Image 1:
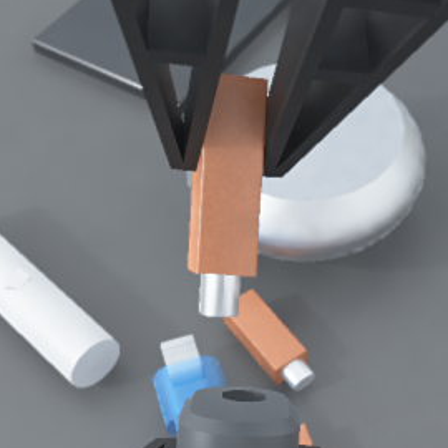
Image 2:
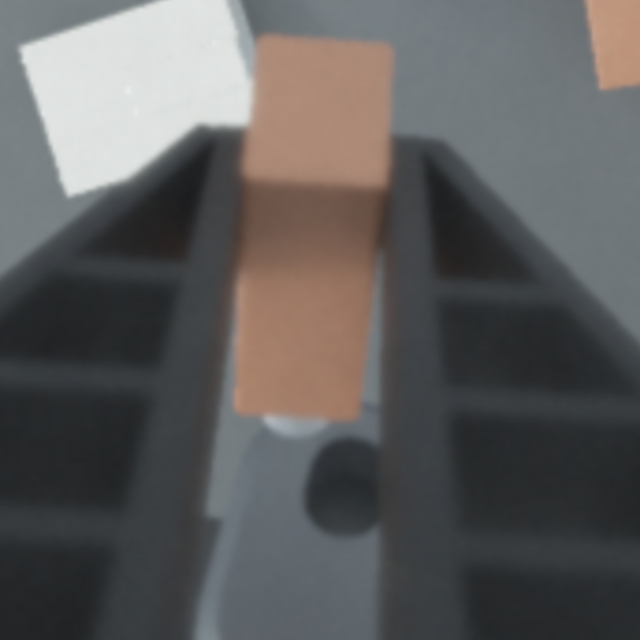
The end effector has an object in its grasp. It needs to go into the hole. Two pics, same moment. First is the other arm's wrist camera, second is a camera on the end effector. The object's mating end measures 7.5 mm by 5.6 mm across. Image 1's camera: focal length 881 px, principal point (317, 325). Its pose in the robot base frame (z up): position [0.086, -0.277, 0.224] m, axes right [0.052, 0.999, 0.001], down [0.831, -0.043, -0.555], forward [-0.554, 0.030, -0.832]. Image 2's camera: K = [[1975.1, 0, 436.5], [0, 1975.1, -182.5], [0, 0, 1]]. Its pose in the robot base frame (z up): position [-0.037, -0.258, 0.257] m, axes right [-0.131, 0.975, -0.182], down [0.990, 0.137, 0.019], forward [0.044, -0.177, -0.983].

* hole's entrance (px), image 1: (244, 395)
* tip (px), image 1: (218, 314)
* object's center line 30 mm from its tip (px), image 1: (230, 106)
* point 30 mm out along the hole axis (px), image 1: (257, 193)
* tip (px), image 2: (298, 392)
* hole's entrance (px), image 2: (348, 486)
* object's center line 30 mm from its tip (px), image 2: (317, 144)
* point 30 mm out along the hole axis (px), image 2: (374, 268)
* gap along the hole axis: 12 mm
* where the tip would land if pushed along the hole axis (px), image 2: (292, 472)
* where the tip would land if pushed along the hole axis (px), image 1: (213, 393)
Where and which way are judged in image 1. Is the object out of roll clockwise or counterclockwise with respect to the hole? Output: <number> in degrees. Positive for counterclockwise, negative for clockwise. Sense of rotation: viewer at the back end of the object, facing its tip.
10
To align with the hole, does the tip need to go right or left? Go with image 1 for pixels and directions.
right
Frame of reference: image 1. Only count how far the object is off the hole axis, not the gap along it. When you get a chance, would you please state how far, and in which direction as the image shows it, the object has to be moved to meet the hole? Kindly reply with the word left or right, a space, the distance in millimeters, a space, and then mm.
right 5 mm
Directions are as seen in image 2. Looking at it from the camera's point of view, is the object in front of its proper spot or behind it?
behind
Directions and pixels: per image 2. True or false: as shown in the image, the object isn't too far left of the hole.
False
